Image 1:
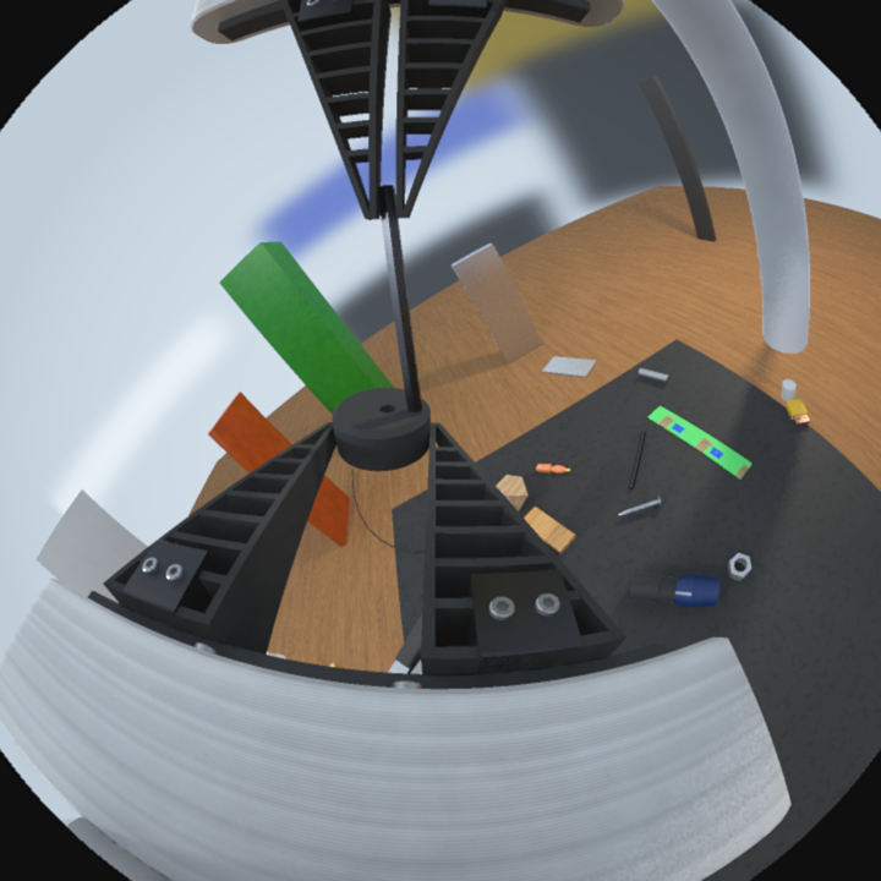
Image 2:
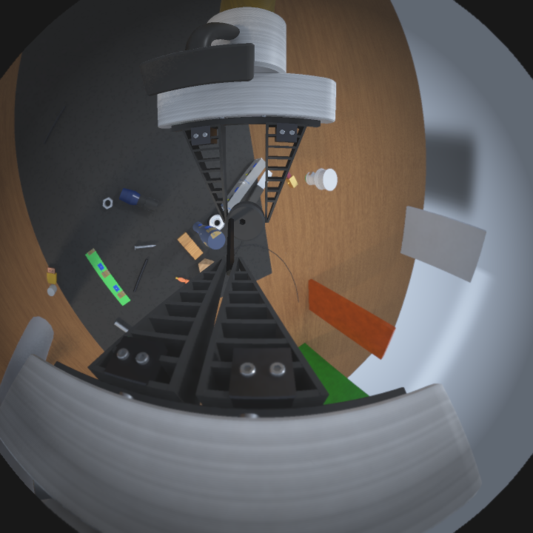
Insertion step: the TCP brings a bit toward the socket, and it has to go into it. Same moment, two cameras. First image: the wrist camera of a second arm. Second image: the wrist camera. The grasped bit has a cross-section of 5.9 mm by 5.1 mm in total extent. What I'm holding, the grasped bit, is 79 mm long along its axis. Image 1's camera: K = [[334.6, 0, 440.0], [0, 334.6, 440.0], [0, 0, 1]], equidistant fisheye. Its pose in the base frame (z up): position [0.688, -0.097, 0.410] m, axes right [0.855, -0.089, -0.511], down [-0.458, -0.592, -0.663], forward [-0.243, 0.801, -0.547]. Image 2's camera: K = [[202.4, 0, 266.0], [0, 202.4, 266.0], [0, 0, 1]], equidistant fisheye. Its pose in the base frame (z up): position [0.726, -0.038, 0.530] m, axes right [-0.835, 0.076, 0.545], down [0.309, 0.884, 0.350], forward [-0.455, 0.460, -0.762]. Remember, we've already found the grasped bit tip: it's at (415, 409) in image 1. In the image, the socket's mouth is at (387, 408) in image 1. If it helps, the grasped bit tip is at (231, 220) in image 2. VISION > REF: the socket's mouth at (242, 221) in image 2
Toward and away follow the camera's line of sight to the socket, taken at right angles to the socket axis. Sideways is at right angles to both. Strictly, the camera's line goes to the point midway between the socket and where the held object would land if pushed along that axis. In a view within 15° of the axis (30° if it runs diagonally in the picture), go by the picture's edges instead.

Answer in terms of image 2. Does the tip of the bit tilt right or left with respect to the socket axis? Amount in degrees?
Left, 10°
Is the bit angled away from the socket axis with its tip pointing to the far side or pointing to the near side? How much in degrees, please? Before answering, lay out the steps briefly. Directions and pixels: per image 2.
Tip at (231, 220)
50 mm back along its center line: (230, 248)
If it were straight, that would be at (221, 240)
The difference has a component of 3.9 px to the far side
At about 1.25 px/mm, that's 3.9 / 1.25 = 3.1 mm
Its rear end leans asin(3.1 / 50) = 4° that way, so its tip points to the near side
=> Near side, 4°
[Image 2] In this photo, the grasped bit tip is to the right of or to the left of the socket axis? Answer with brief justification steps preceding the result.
Tip at (231, 220), socket at (242, 221)
Gap along the axis ≈ 0.6 mm
Pushed straight in, it lands at (231, 220)
Its miss has a component of 10.8 px left
Scale that way ≈ 1.05 px/mm
Offset = 10.8 / 1.05 = 10.3 mm
=> Left
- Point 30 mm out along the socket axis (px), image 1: (383, 330)
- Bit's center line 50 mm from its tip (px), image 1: (396, 269)
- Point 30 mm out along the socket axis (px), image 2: (238, 232)
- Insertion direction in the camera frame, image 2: [-0.02, -0.49, 0.87]
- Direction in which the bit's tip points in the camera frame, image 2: [-0.14, -0.59, 0.79]
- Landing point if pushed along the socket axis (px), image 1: (415, 411)
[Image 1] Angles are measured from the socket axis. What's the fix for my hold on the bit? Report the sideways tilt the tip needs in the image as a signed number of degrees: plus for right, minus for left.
-6°
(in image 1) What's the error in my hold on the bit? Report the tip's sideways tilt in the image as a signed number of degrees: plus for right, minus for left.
6°
